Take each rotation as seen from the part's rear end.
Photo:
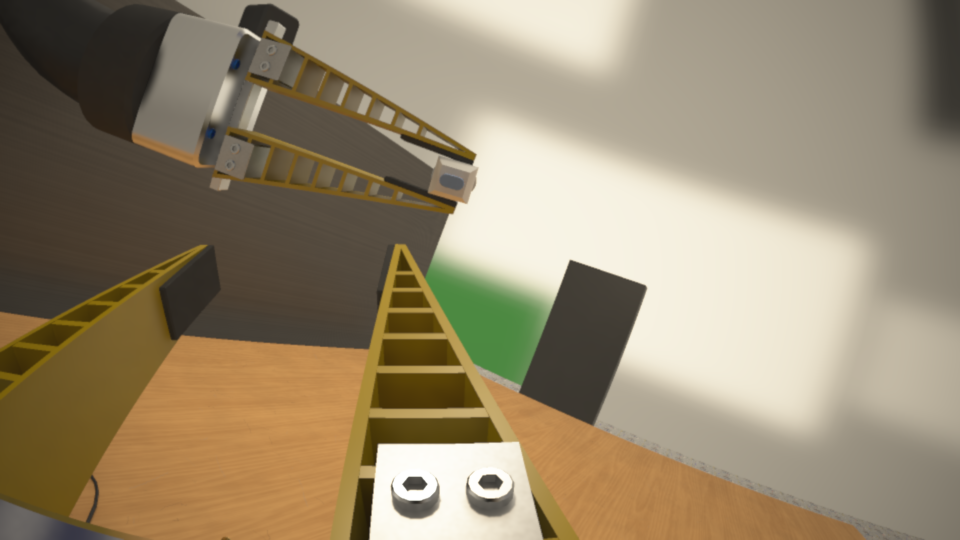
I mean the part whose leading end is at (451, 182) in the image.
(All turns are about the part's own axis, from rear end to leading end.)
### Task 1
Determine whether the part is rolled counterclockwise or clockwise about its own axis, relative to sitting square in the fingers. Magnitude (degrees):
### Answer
Clockwise, 4.5°
